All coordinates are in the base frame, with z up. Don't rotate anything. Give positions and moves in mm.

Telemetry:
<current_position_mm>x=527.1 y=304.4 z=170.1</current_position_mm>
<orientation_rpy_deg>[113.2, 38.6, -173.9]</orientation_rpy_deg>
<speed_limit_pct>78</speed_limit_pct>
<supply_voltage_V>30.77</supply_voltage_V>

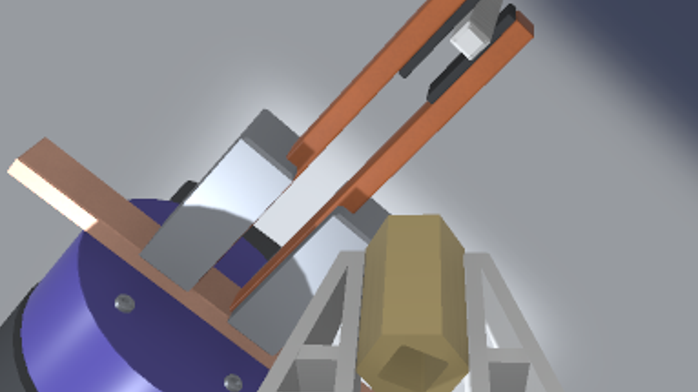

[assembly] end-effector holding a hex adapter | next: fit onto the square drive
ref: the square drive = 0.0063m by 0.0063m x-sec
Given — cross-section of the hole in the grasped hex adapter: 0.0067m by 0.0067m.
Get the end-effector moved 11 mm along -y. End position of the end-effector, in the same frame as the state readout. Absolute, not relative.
x=527.1 y=293.4 z=170.1
